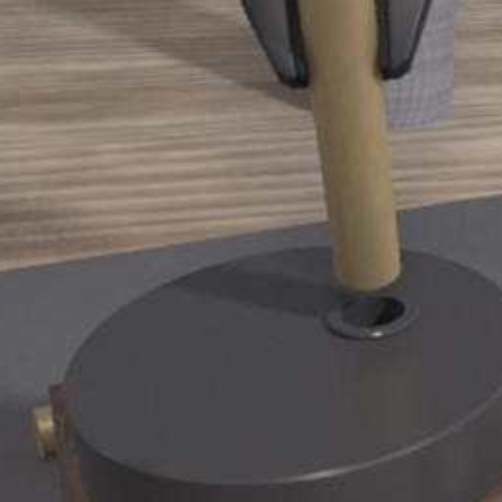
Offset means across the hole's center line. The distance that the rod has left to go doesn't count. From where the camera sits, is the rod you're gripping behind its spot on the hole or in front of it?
Behind
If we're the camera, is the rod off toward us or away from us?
away from us
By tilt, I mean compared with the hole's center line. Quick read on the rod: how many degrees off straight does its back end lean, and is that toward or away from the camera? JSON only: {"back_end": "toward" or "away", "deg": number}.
{"back_end": "toward", "deg": 7.9}
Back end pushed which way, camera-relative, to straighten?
Away from the camera.
